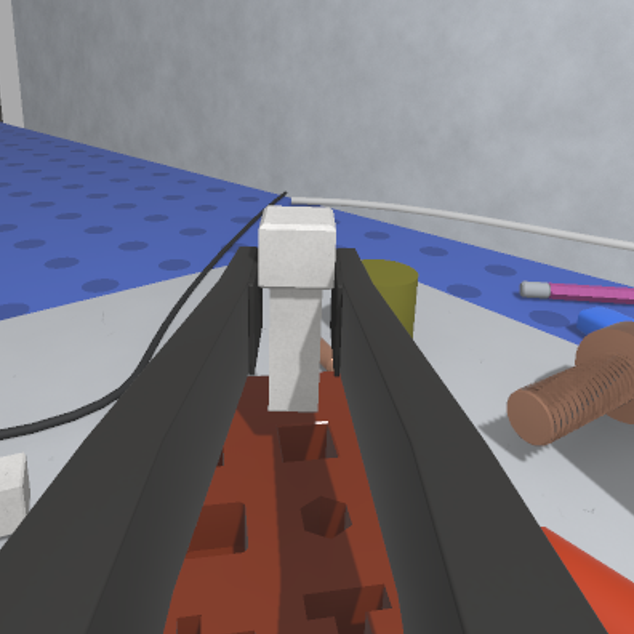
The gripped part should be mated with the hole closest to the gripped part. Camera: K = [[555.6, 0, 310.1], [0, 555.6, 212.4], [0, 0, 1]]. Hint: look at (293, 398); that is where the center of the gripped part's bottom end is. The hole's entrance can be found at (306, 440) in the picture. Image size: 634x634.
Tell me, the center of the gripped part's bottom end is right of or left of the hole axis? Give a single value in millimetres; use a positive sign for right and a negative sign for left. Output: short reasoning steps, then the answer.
Bottom at (293, 398), hole at (306, 440)
Gap along the axis ≈ 12.1 mm
Pushed straight in, it lands at (292, 438)
Its miss has a component of 14.3 px left
Scale that way ≈ 3.81 px/mm
Offset = 14.3 / 3.81 = 3.8 mm
Answer: -3.8

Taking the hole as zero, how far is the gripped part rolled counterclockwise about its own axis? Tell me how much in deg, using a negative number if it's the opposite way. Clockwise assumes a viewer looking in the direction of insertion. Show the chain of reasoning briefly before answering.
Across its bottom, its midline runs from (272, 397) to (315, 398)
Matched to the hole, that would run from (272, 400) to (314, 396)
So it's rolled about 10° clockwise
Answer: -10

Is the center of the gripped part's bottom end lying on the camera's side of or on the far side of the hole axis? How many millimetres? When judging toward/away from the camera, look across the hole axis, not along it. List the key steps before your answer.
Bottom at (293, 398), hole at (306, 440)
Gap along the axis ≈ 12.1 mm
Pushed straight in, it lands at (292, 438)
Its miss has a component of 1.2 px away from the camera
Scale that way ≈ 2.51 px/mm
Offset = 1.2 / 2.51 = 0.5 mm
Answer: Far side, 0.5 mm

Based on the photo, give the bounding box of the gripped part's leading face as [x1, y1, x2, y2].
[270, 385, 315, 412]

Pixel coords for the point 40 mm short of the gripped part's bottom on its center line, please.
(297, 251)

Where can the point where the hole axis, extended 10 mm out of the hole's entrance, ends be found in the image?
(308, 407)

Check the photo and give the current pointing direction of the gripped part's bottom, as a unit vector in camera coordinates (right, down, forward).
[-0.03, 0.96, 0.27]

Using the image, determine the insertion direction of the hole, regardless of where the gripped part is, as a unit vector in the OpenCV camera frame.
[-0.03, 0.96, 0.26]

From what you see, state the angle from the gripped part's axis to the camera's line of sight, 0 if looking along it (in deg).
56°

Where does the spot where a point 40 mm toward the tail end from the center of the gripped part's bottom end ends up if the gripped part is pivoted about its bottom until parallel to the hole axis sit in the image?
(297, 251)

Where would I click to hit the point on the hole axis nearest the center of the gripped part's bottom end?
(308, 399)
